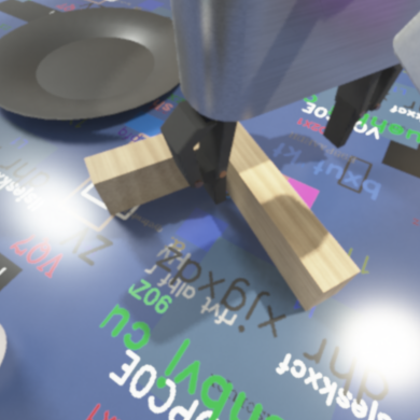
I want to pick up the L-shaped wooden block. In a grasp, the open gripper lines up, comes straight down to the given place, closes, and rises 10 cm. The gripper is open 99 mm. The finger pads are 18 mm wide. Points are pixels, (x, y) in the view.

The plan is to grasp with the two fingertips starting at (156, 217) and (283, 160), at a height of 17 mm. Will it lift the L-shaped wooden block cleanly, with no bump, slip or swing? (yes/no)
yes
